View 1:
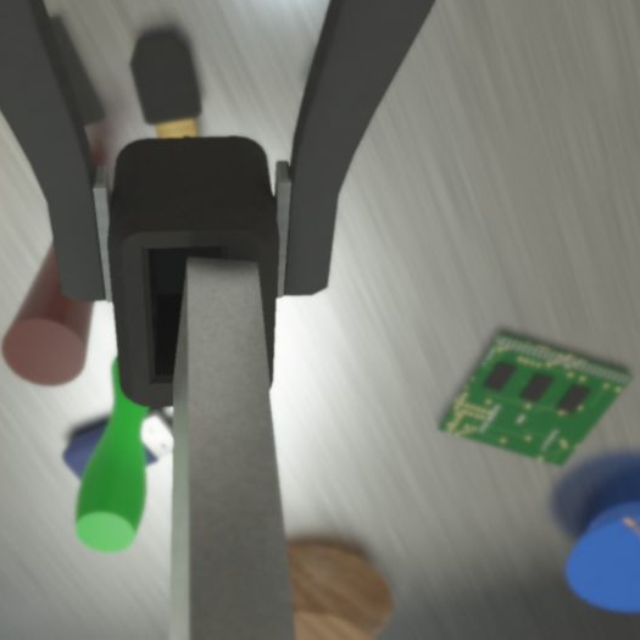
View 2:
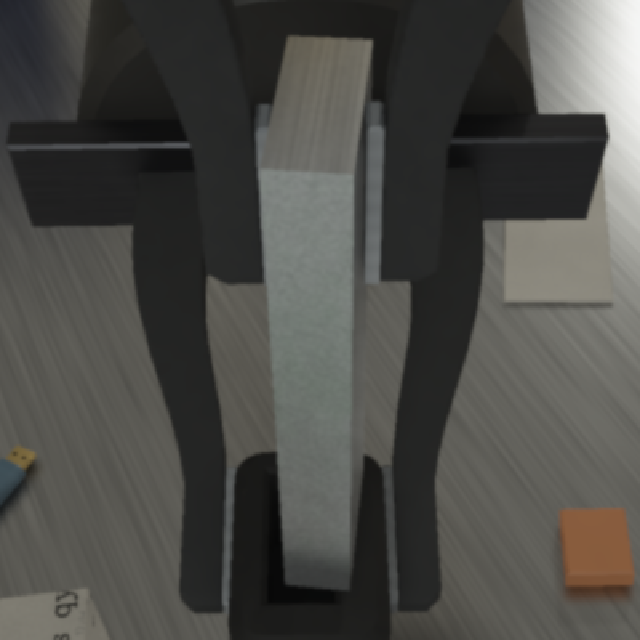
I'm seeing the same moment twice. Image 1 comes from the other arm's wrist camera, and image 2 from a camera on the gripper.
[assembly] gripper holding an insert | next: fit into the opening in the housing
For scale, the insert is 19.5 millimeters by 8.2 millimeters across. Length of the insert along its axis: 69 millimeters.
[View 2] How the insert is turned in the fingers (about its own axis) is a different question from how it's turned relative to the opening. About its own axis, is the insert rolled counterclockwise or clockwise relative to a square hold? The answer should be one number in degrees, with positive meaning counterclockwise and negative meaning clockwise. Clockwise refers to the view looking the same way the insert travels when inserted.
-7

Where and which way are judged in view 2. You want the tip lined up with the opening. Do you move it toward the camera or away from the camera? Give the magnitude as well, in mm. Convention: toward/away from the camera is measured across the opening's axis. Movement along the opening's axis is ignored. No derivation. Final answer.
0.3 mm toward

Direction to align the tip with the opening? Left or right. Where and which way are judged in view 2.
Left

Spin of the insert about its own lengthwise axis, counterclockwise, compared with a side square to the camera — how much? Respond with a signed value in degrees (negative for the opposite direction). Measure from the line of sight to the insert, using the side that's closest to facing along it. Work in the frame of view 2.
-7

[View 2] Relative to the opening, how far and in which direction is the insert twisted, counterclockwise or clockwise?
It's twisted 7° clockwise.

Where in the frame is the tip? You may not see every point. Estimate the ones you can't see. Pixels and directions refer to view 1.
[213, 324]

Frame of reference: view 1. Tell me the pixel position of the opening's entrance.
[186, 317]

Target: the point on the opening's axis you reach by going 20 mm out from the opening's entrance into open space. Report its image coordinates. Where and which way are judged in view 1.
[187, 430]

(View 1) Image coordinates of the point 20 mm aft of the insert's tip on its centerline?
[217, 440]

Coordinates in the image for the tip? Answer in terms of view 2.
[325, 522]

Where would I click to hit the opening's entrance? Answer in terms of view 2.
[301, 532]

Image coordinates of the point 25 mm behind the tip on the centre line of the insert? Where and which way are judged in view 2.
[323, 403]

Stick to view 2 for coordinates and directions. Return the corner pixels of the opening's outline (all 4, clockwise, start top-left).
[269, 471], [332, 470], [335, 599], [266, 599]

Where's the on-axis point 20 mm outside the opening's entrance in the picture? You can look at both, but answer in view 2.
[298, 440]

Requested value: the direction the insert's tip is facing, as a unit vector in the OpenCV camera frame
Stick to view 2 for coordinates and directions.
[0.03, 0.67, 0.74]

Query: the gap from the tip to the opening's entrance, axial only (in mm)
1.8

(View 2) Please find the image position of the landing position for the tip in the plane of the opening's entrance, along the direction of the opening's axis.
[325, 530]

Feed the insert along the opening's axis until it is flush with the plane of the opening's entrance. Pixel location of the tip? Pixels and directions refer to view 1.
[212, 315]
